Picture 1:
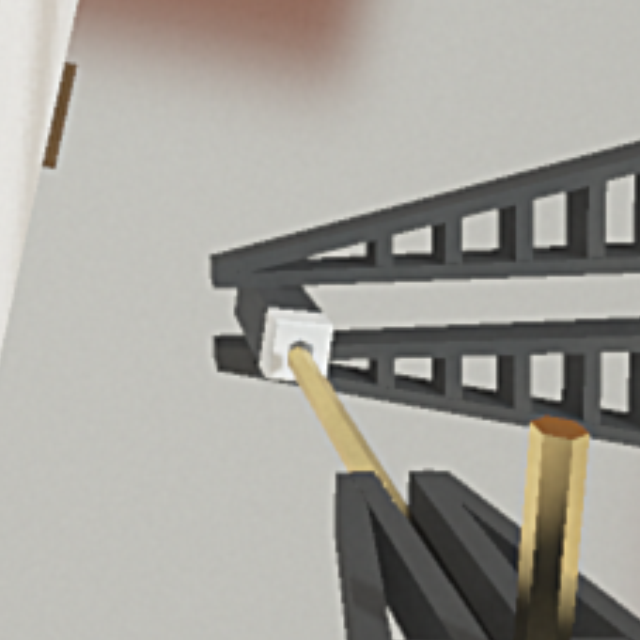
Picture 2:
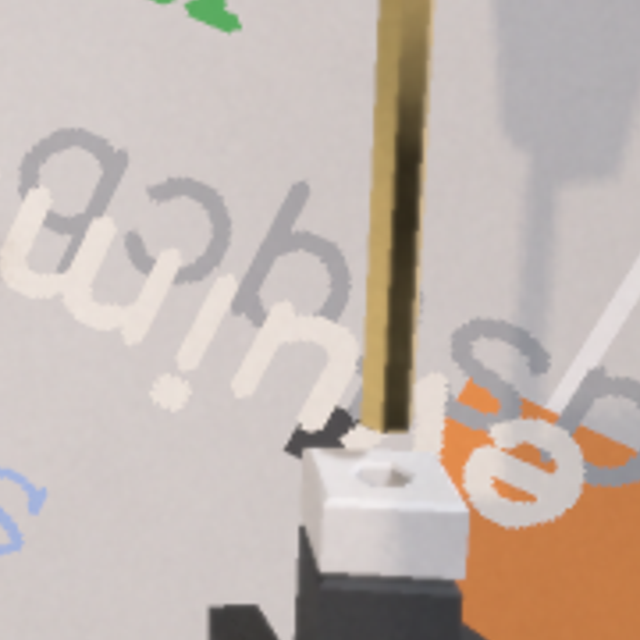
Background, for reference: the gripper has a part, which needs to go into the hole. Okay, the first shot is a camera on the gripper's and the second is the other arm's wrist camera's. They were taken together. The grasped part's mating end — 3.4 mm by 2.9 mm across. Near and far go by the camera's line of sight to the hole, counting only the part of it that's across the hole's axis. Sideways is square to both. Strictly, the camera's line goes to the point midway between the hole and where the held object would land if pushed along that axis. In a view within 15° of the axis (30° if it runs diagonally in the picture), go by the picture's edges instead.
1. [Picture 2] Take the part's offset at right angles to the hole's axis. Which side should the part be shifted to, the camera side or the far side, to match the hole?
The camera side, 1.1 mm.
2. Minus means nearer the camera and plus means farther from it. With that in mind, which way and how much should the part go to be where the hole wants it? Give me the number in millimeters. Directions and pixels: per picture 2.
-1.1 mm
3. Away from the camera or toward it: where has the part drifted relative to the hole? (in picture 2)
Away from it
